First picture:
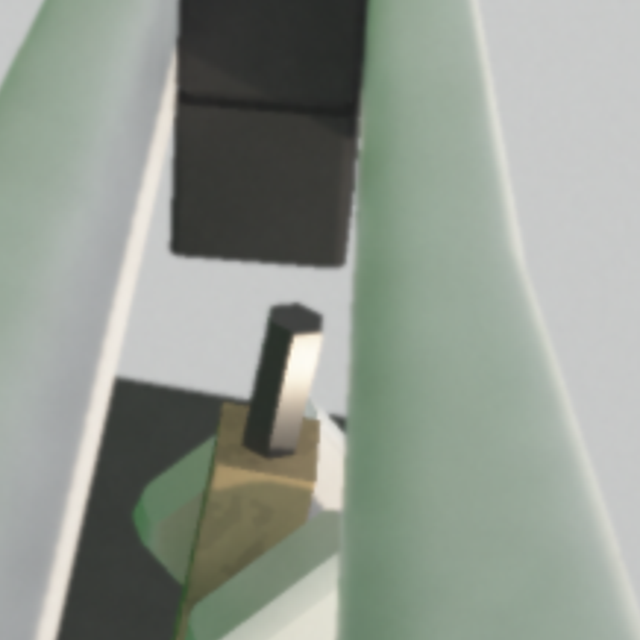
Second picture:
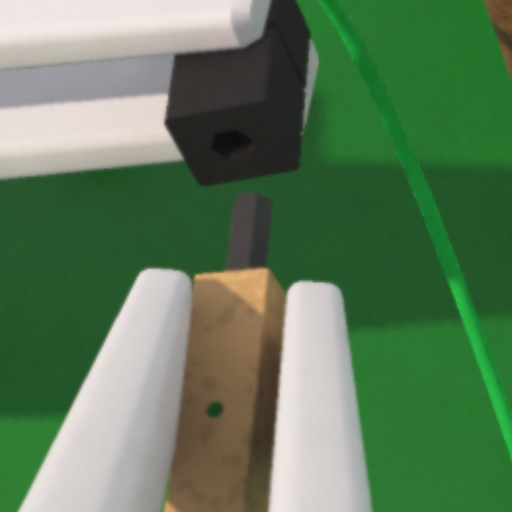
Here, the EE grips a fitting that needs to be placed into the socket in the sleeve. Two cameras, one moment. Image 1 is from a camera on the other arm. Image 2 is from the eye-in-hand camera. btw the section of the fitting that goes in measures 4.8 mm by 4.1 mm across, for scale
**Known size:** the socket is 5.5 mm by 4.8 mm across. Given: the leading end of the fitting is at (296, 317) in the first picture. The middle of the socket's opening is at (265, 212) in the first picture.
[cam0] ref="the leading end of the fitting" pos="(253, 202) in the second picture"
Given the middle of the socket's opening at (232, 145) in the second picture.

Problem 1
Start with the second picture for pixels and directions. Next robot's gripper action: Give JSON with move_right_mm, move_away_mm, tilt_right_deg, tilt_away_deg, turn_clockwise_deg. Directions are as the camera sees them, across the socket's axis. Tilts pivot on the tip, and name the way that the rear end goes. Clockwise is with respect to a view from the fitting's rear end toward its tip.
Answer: {"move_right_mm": -3.1, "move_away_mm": 4.1, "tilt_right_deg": 0, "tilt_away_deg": -9, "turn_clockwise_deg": -1}
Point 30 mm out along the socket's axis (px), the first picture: (247, 550)
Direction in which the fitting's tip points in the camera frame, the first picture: [0.21, -0.93, -0.31]
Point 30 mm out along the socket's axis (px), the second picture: (207, 354)
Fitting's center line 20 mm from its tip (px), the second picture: (235, 363)
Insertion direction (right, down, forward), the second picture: [0.05, -0.77, 0.63]
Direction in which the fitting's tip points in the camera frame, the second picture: [0.07, -0.86, 0.51]
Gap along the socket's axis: 11.7 mm
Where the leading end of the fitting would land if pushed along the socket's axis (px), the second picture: (261, 124)
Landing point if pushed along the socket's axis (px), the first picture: (304, 182)
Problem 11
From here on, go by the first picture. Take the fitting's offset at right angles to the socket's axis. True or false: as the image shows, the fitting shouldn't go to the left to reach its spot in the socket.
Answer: False
